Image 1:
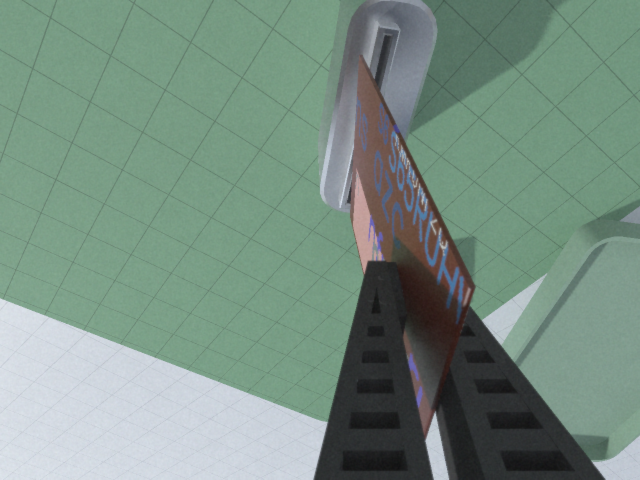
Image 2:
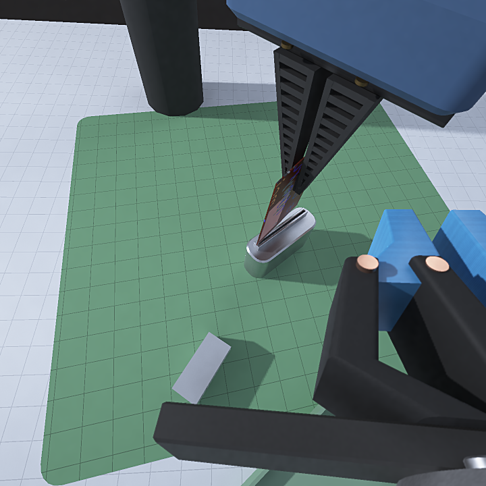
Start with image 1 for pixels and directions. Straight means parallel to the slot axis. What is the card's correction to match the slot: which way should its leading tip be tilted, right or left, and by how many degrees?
Right, 3 degrees

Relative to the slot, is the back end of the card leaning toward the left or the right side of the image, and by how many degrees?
Toward the right side, 3 degrees

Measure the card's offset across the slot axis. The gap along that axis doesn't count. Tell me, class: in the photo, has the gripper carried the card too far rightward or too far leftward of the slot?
It has carried it too far leftward.

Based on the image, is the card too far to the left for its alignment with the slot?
Yes

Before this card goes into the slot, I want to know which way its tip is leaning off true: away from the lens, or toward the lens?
Toward the lens

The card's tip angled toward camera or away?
toward

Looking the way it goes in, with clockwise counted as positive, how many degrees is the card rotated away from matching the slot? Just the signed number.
-9

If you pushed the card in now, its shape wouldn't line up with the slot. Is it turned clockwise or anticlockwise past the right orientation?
It's turned anticlockwise past it.

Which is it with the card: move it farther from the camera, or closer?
Move it closer to the camera, 2.4 mm.

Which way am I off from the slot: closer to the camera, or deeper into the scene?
Deeper into the scene.
